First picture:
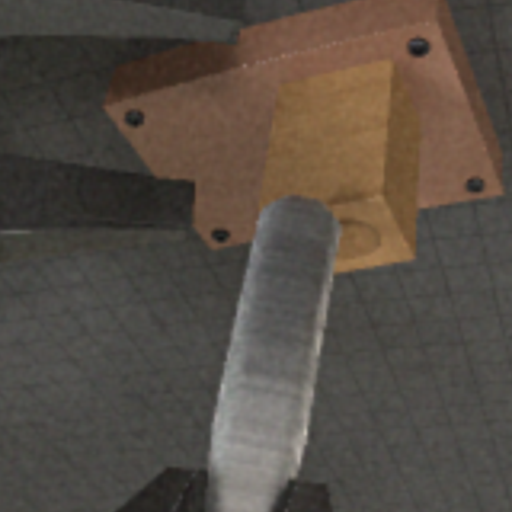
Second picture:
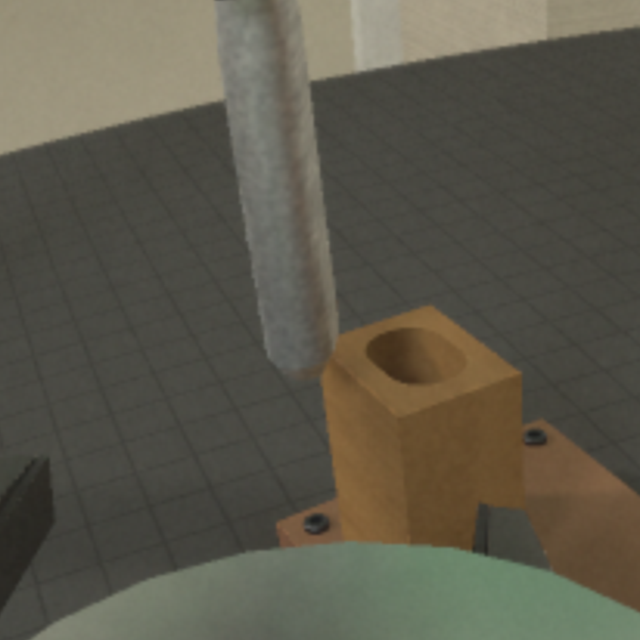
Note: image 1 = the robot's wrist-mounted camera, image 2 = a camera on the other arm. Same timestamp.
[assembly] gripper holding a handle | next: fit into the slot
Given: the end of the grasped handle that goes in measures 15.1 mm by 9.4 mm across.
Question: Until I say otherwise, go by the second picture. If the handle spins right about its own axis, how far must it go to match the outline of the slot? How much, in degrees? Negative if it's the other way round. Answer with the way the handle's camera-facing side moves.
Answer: 33
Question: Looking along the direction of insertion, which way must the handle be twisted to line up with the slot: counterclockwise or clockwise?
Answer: counterclockwise
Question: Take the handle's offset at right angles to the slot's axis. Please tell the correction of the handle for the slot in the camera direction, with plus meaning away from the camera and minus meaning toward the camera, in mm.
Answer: +7 mm
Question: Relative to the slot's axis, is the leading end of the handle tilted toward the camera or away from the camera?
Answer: Away
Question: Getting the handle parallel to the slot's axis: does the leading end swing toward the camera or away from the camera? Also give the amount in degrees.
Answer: 4° toward
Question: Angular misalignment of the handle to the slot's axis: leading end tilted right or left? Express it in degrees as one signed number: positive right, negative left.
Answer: 1
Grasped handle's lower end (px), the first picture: (303, 206)
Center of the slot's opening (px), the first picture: (336, 241)
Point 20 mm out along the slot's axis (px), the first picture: (329, 324)
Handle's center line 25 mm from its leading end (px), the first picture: (281, 316)
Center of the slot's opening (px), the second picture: (415, 355)
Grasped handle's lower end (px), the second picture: (307, 361)
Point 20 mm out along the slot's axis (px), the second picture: (406, 233)
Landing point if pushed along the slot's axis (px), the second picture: (311, 390)
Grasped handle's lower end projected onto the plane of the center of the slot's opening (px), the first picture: (306, 187)
